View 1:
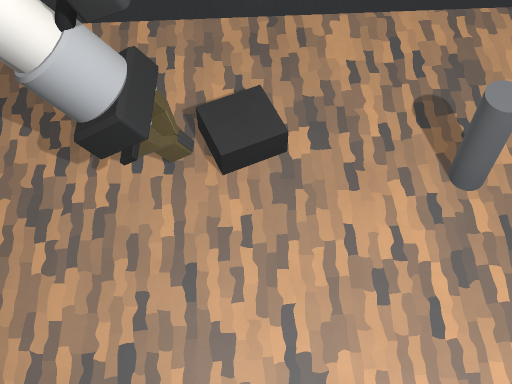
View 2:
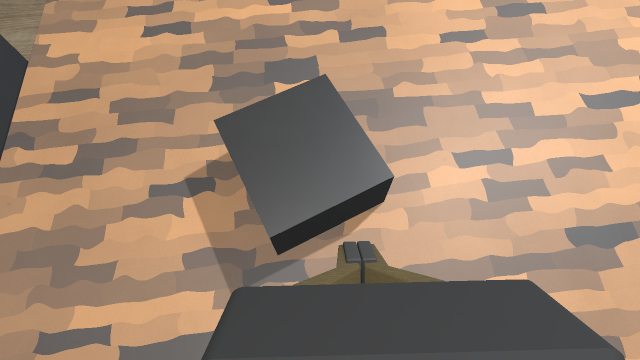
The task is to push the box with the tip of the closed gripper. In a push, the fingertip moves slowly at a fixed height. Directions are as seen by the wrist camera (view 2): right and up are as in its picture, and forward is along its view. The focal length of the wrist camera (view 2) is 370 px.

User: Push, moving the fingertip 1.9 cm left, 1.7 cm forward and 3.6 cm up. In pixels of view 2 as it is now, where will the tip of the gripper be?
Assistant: (311, 182)

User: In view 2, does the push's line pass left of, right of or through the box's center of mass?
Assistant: Through it

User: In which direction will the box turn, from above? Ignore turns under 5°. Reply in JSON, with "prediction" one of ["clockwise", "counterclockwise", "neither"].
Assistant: {"prediction": "neither"}
